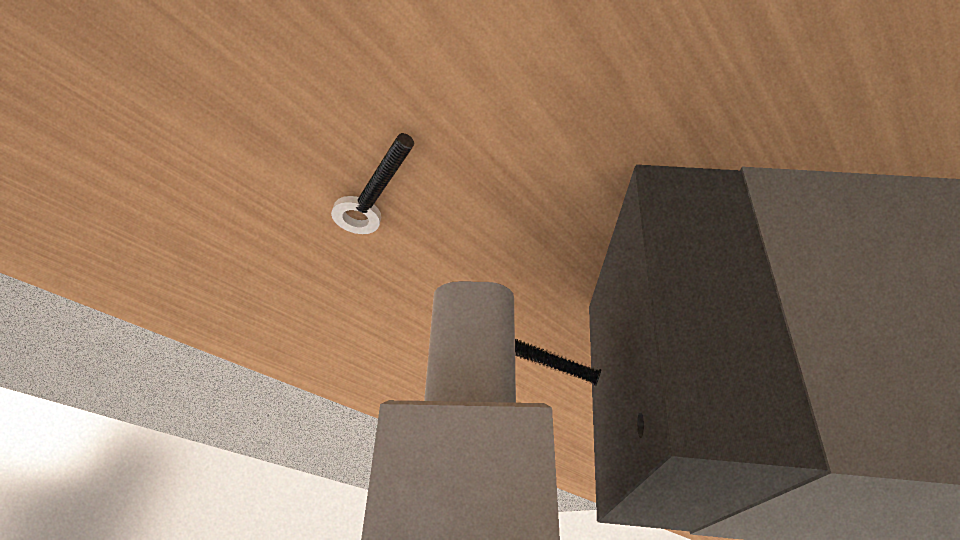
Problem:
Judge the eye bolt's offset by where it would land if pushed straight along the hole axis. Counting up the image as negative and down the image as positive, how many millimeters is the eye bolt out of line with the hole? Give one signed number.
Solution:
-8.0 mm

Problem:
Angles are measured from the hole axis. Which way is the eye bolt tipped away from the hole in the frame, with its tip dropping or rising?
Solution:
dropping

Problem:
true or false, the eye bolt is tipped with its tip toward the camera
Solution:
true

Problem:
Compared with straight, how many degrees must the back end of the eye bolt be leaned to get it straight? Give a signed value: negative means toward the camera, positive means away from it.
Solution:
-8°

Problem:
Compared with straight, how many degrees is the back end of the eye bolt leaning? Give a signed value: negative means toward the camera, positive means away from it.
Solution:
+8°

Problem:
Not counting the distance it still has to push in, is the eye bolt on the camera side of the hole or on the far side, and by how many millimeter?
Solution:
On the far side, 15.1 mm.
